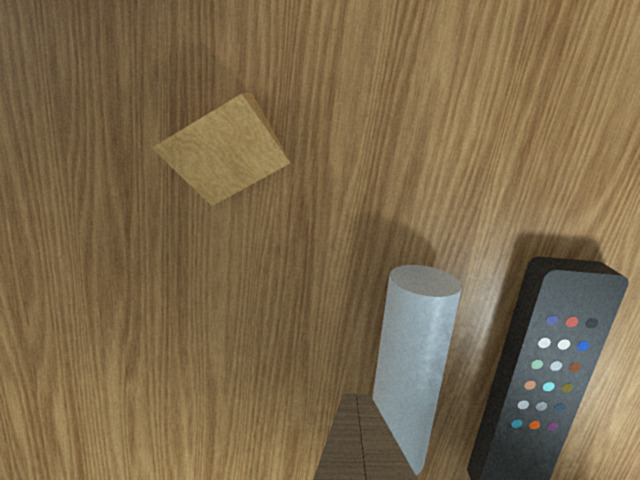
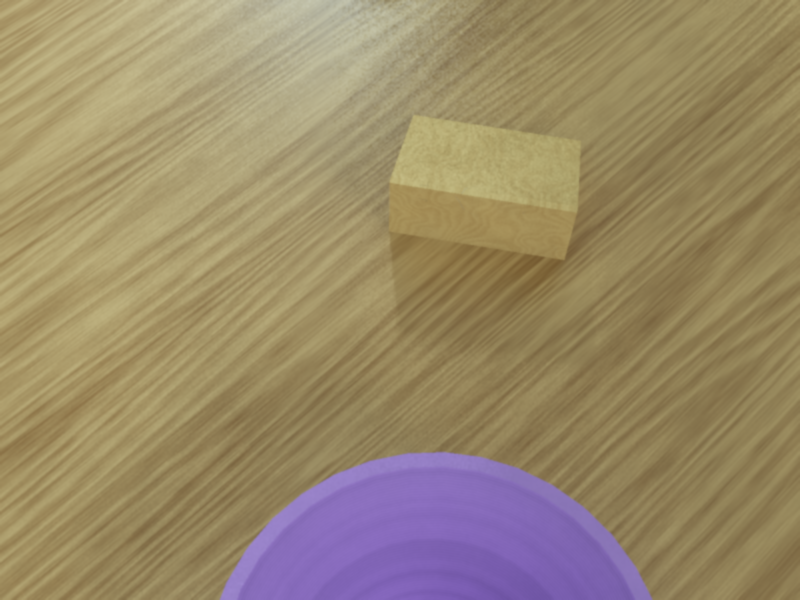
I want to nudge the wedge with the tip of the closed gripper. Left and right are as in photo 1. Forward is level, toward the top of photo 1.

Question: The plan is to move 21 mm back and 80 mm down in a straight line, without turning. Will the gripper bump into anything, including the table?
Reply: No.
